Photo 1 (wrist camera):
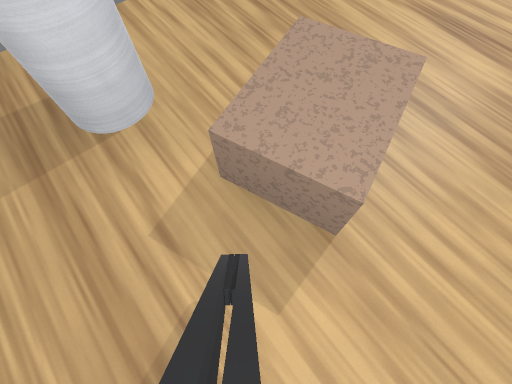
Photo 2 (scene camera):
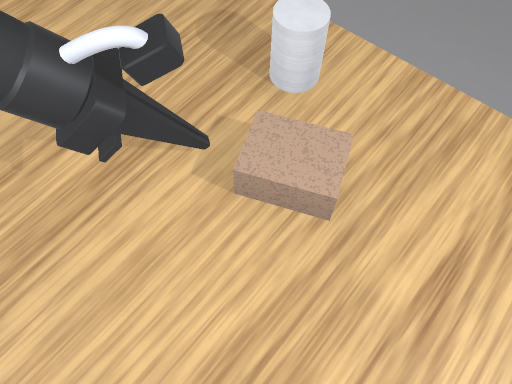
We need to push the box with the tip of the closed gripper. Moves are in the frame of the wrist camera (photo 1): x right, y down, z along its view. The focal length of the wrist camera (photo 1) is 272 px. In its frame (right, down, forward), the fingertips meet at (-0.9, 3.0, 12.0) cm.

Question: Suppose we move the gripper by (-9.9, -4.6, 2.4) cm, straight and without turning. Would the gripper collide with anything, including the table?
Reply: No
